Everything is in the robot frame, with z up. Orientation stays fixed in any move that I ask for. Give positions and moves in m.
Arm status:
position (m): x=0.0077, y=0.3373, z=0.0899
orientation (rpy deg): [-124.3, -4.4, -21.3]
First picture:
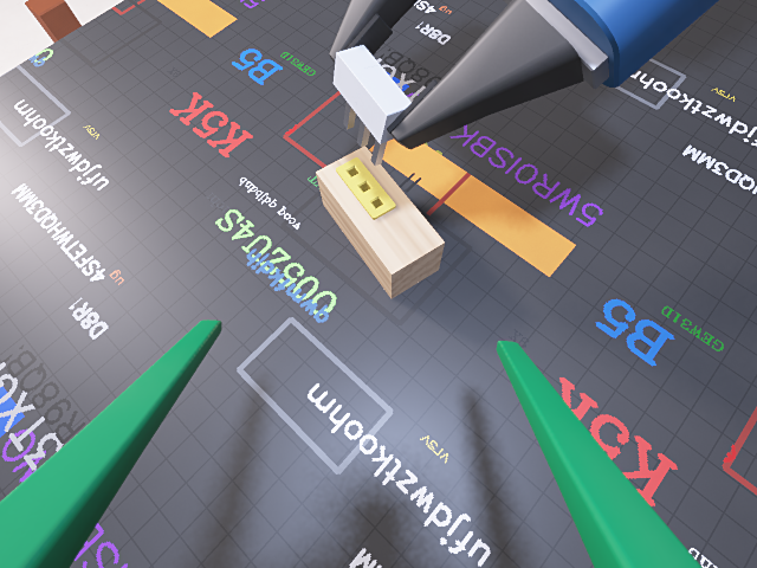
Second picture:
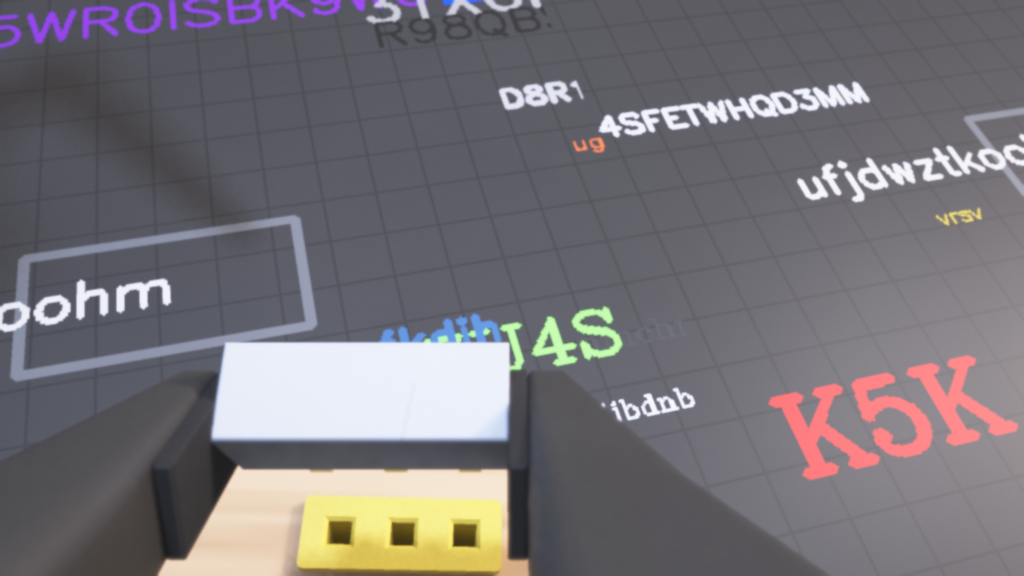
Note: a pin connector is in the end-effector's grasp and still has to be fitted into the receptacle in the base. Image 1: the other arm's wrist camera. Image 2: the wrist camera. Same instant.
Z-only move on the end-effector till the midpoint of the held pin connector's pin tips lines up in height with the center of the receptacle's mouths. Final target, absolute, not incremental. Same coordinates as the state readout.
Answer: x=0.0077, y=0.3373, z=0.0572
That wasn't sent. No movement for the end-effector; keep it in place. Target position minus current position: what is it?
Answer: x=0.0000, y=0.0000, z=0.0000
